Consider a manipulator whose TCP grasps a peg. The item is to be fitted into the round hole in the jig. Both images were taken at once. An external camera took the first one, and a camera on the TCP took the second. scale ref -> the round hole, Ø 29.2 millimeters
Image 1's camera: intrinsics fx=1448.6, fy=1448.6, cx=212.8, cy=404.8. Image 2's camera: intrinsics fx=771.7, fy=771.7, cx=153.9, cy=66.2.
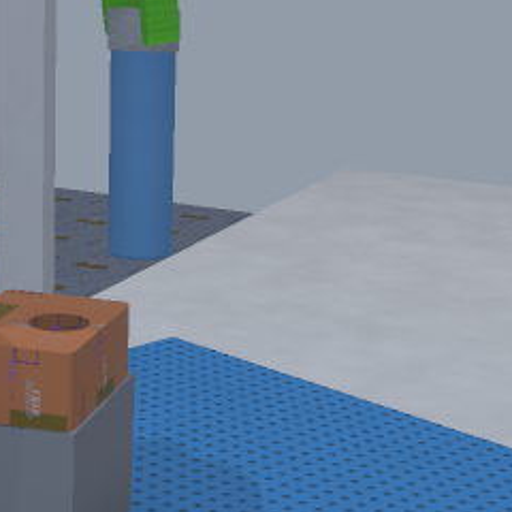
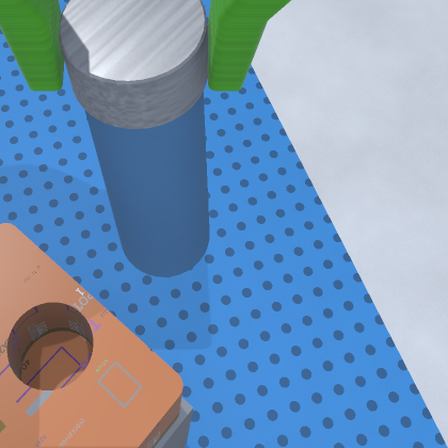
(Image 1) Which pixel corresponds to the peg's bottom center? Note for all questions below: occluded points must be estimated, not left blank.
x=139, y=256
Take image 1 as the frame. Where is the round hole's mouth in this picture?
x=59, y=322
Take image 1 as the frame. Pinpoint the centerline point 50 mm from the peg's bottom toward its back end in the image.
x=141, y=140
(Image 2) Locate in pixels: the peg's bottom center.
x=165, y=236
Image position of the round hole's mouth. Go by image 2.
x=50, y=344
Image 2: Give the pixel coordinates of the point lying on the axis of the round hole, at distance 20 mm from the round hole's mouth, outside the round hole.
x=43, y=327
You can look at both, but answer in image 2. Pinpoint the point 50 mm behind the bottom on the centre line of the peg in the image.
x=152, y=156
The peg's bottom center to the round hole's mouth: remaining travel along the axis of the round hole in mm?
39.2 mm
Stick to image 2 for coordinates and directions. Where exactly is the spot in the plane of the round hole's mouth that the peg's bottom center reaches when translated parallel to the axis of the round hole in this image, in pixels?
x=164, y=280
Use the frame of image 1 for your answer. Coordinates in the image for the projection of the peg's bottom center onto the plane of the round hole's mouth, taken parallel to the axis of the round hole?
x=137, y=341
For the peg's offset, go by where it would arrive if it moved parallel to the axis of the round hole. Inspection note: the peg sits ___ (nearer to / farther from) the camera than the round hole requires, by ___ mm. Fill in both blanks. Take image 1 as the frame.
Nearer to, 26.5 mm
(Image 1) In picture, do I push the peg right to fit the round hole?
No
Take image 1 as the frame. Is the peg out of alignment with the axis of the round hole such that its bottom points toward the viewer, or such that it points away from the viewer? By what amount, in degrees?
Toward, 4 degrees
